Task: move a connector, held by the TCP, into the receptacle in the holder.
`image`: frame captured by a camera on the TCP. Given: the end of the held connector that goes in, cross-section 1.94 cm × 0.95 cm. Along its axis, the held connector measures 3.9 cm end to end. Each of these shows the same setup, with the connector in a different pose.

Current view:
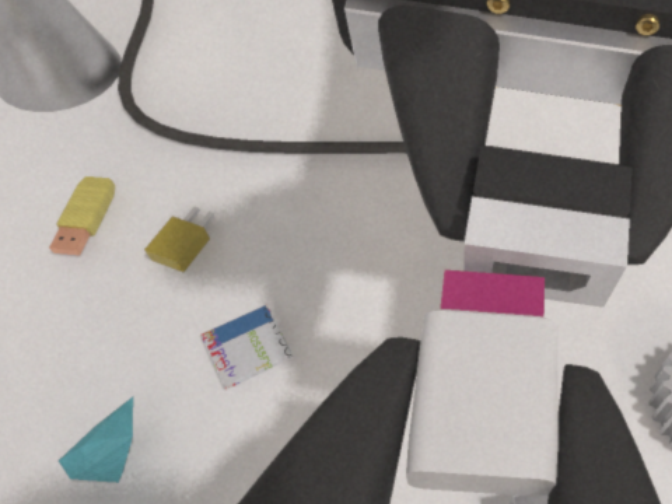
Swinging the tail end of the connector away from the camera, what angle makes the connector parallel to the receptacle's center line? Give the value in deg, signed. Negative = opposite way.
6.8
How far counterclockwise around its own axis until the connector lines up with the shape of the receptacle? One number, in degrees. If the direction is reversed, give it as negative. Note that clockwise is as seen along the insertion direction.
0.0

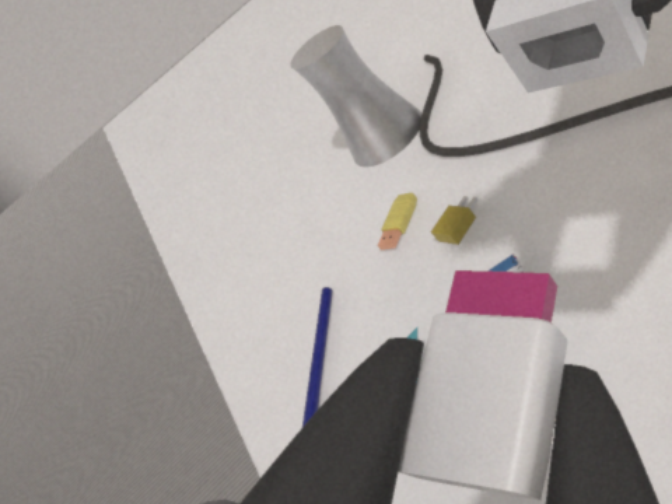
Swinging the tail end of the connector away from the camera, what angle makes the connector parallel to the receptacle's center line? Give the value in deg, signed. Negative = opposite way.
-2.9
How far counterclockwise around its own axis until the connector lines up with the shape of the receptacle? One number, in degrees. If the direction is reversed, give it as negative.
10.4

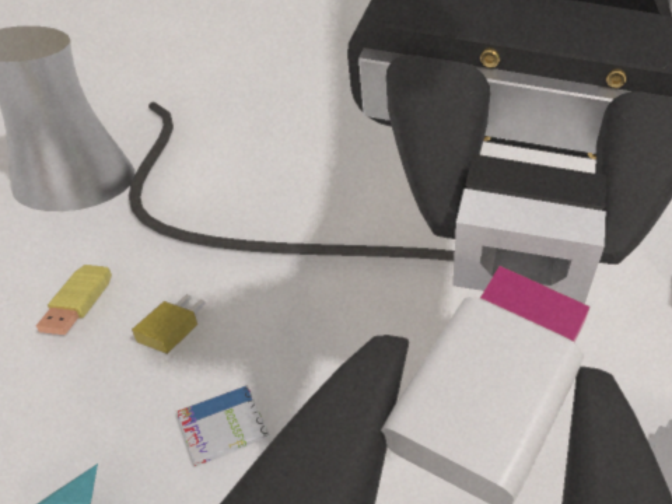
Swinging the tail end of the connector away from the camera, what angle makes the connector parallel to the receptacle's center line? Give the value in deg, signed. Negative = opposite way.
-4.4
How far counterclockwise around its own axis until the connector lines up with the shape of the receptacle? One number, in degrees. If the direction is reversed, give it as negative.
0.0

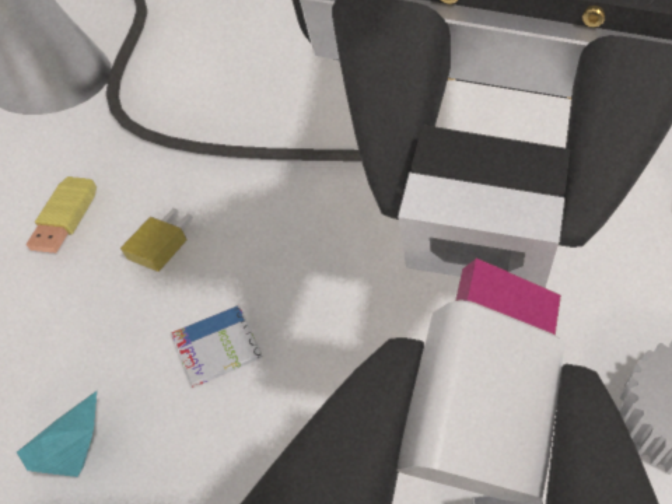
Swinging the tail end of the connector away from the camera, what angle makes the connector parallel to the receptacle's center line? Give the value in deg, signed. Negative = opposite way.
-0.1
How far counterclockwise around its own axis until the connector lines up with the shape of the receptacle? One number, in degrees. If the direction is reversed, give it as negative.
26.8

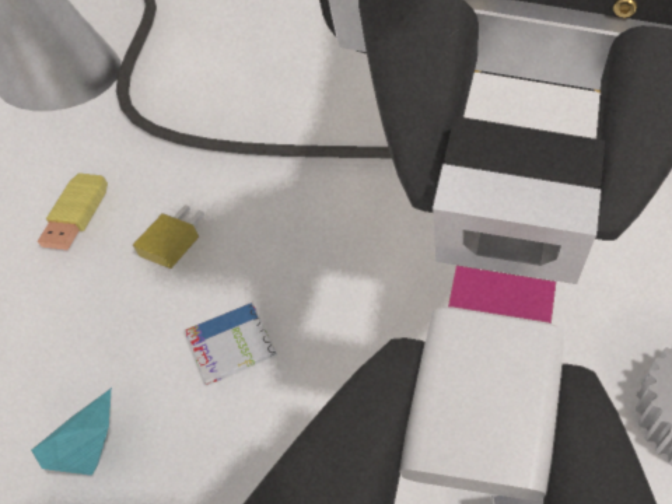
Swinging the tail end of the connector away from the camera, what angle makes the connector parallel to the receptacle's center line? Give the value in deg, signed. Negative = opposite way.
0.0
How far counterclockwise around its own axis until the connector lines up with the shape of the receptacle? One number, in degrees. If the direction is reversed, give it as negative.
0.0

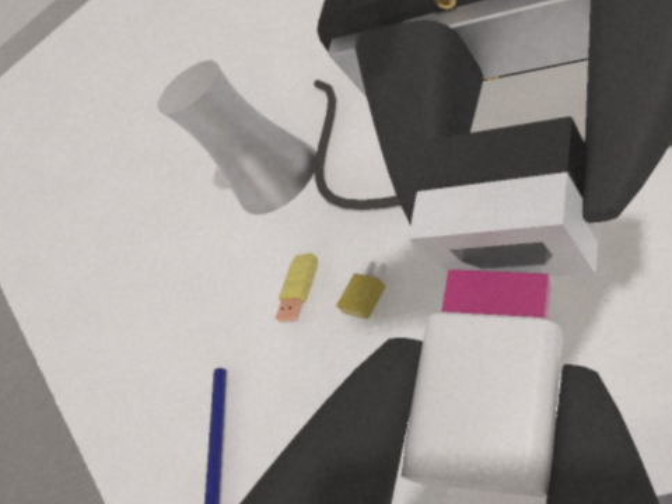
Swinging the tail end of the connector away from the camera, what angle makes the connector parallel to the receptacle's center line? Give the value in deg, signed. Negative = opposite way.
0.4
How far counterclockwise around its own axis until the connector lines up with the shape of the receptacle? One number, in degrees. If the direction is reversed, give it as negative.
14.3

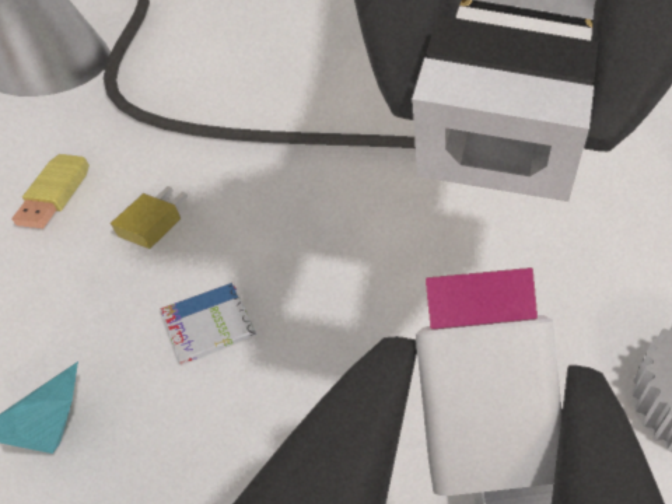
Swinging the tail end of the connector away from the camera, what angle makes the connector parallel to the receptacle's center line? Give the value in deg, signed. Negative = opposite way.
-30.4
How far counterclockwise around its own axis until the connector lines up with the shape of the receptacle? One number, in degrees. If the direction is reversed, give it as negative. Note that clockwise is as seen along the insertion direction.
-1.5

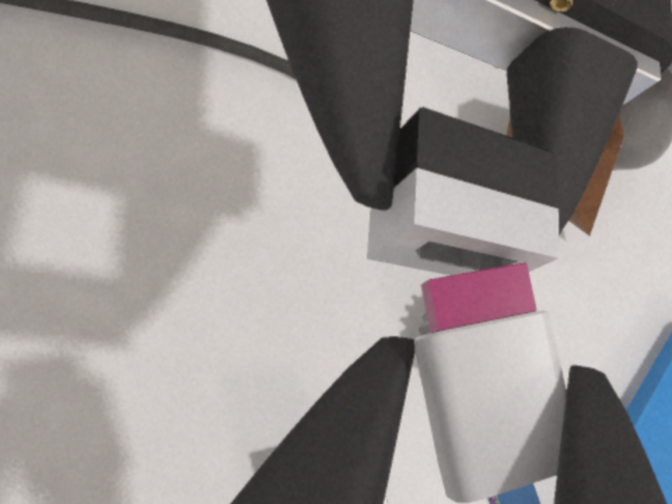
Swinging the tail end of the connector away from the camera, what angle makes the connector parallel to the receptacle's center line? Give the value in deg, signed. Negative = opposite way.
-12.7
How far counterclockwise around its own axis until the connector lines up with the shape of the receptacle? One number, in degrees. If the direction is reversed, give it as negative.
-13.4
